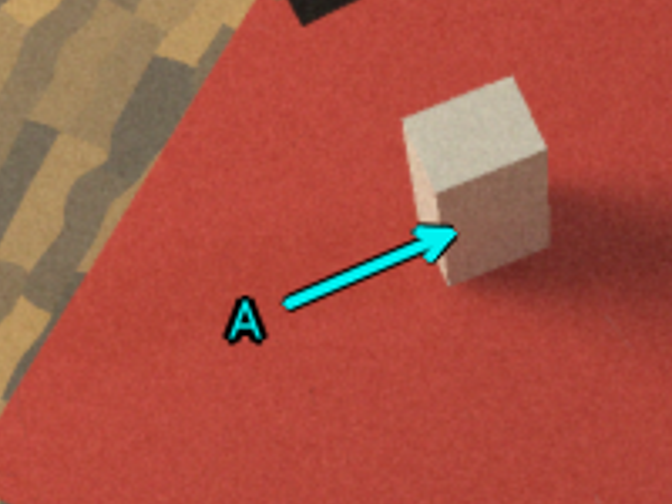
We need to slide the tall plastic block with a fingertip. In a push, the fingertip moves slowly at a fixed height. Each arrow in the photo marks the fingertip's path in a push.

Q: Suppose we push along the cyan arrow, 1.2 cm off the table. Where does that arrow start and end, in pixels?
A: From (288, 303) to (449, 233)

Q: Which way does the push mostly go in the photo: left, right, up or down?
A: right

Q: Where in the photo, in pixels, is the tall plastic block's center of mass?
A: (479, 185)

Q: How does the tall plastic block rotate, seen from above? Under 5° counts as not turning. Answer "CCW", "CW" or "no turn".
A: no turn
